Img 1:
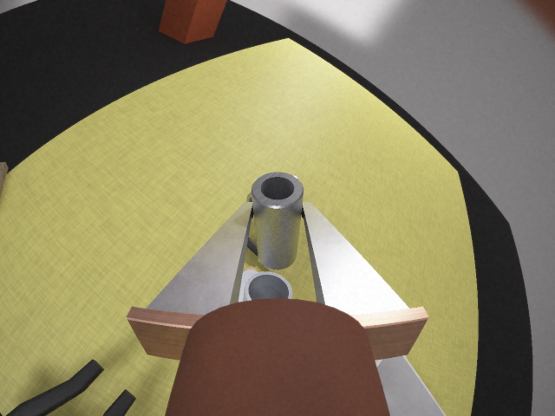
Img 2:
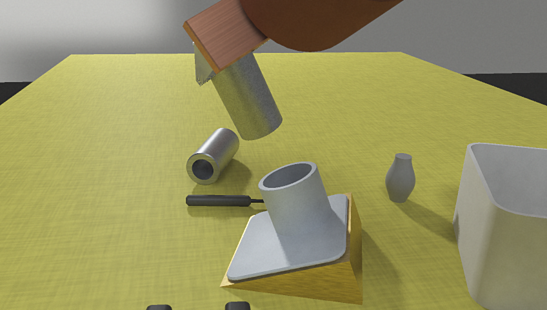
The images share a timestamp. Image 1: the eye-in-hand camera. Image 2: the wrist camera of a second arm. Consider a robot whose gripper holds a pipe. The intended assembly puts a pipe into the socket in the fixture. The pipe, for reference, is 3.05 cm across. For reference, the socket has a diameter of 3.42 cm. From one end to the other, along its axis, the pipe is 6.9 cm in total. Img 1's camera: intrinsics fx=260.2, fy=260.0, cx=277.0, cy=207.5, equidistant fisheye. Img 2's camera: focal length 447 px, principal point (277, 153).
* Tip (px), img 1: (277, 252)
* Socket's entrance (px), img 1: (268, 290)
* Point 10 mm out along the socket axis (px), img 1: (270, 284)
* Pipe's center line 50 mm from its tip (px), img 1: (277, 209)
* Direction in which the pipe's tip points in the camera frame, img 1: [0.00, 0.67, 0.74]
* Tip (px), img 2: (261, 127)
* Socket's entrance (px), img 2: (287, 175)
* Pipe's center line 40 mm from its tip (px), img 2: (235, 74)
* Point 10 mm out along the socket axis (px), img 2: (282, 161)
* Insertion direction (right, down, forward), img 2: [0.33, 0.90, 0.29]
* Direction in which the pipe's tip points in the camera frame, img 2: [0.38, 0.79, 0.48]
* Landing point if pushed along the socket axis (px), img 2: (277, 170)
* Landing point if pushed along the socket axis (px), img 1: (271, 276)
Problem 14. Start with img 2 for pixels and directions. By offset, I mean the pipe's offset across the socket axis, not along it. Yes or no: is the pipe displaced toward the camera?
No
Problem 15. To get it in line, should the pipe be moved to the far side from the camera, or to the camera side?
To the camera side, 14.4 mm.
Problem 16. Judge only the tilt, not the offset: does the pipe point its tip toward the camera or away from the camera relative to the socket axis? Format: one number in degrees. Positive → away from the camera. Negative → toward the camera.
11
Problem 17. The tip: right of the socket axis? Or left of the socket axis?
Left
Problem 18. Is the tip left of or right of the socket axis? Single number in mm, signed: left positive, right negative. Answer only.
4.9
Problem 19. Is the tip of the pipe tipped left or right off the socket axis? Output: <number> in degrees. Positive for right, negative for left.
5
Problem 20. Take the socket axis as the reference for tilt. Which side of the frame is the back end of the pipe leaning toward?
Left
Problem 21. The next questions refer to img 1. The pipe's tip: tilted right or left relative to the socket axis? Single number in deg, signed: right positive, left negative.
8
